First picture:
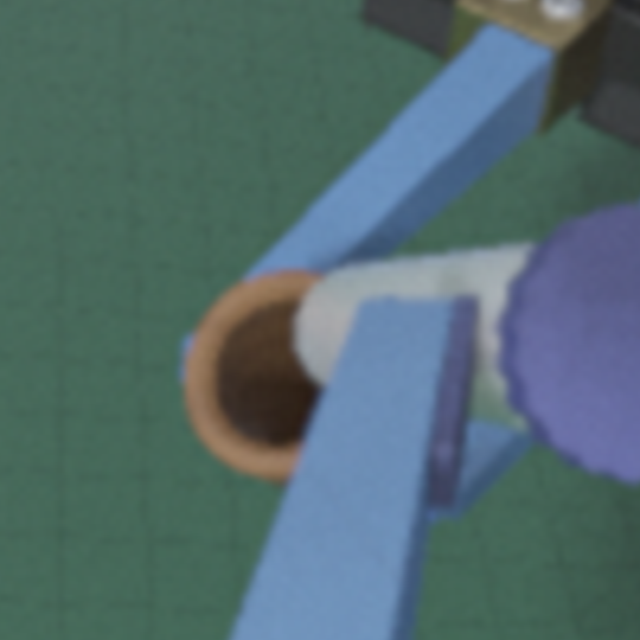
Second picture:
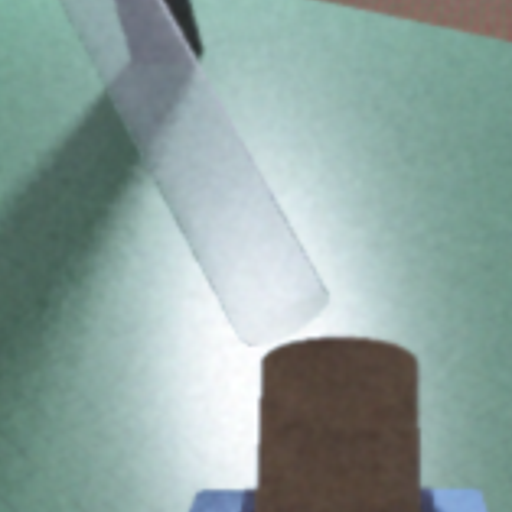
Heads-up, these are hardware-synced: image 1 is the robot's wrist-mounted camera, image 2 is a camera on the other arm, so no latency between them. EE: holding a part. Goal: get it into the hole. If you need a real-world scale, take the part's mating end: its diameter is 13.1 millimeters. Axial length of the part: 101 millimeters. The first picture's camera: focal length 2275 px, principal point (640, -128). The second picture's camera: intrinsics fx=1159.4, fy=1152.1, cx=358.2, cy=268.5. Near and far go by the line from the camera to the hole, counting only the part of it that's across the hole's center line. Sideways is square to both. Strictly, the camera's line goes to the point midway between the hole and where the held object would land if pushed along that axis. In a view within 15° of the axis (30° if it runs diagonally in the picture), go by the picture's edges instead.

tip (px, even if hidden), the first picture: (359, 330)
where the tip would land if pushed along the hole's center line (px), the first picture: (367, 336)
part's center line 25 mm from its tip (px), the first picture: (406, 332)

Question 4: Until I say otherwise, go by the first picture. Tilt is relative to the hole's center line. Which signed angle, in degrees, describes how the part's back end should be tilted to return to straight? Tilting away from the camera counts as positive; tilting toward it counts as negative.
+28°

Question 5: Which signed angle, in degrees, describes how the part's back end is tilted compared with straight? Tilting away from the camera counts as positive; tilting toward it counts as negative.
-28°
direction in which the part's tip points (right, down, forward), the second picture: [0.48, 0.82, -0.32]
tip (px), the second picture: (287, 322)
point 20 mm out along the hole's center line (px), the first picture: (215, 333)
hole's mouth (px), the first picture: (281, 370)
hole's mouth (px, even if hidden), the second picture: (339, 361)
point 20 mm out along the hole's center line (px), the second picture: (340, 226)

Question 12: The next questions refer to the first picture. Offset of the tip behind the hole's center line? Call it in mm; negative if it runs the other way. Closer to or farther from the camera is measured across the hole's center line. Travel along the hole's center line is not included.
-6.1
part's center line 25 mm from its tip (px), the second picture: (203, 169)
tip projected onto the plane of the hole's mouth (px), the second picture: (286, 343)
